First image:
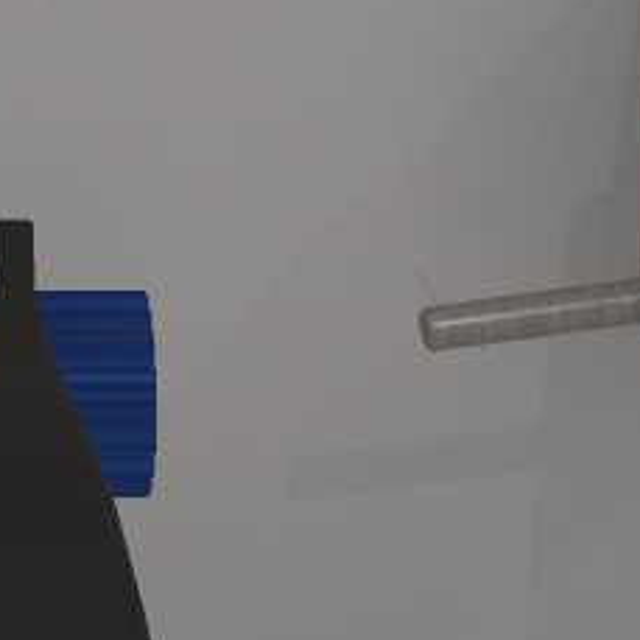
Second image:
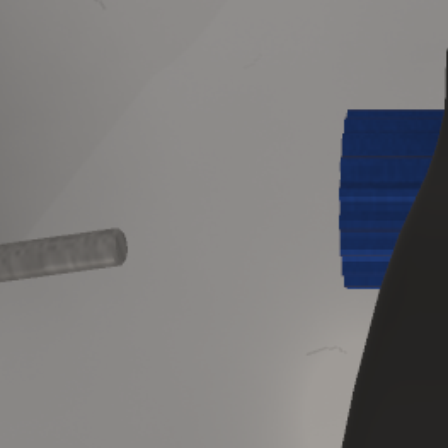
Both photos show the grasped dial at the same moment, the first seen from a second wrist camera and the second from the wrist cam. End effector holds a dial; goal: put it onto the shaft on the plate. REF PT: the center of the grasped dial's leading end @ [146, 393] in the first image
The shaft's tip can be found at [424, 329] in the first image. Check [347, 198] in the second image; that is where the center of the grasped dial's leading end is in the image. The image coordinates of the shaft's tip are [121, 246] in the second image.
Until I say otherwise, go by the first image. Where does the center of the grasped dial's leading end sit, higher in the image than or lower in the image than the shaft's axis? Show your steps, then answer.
Leading end at [146, 393], shaft at [424, 329]
Gap along the axis ≈ 32.9 mm
Pushed straight on, it lands at [426, 355]
Its miss has a component of 25.6 px down in the image
Scale that way ≈ 8.68 px/mm
Offset = 25.6 / 8.68 = 2.9 mm
Final answer: lower
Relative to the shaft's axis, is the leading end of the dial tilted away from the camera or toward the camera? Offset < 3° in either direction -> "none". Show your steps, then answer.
If it were straight, the dial would be seen about 89° from end-on
It's seen about 84° from end-on
Its back end leans 89 - 84 = 5° toward the camera, so its leading end points away from the camera
Final answer: away
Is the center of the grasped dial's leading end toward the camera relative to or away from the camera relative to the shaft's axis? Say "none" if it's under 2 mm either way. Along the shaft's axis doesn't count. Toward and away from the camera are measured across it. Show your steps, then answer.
The first image: leading end at [146, 393], shaft at [424, 329]
The second image: leading end at [347, 198], shaft at [121, 246]
Let g be the gap along the axis, d the offset away from the first image's camera, and s the offset downward in the first image
s ≈ 2.9 mm
In the first image it looks 32.4 mm out along the axis: 0.98 g + 0.2 d = 32.4
In the second image it looks -2.2 mm across the axis (down is positive): -0.9 d - 0.44 s = -2.2
Solving: g = 32.9 mm, d = 1.0 mm
Final answer: none
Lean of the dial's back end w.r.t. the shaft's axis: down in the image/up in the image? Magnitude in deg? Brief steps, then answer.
Leading end at [146, 393]
10 mm back along its center line: [61, 393]
If it were straight, that would be at [62, 404]
The difference has a component of 11.4 px up in the image
At about 8.53 px/mm, that's 11.4 / 8.53 = 1.3 mm
Its back end leans asin(1.3 / 10) = 7° that way, so its leading end points down in the image
Final answer: up, 7°
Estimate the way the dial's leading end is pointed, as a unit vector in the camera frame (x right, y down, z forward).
[1.00, 0.00, 0.00]
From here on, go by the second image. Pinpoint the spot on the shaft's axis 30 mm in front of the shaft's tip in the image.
[332, 217]
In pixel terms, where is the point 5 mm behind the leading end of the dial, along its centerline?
[384, 198]
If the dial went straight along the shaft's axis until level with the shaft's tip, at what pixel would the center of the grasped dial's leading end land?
[114, 230]
